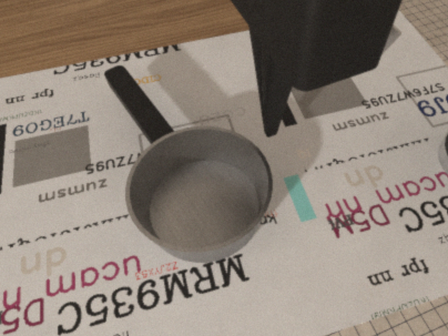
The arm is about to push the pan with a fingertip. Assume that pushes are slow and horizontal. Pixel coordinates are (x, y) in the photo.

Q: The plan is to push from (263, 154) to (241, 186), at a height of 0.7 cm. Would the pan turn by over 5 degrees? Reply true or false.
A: true
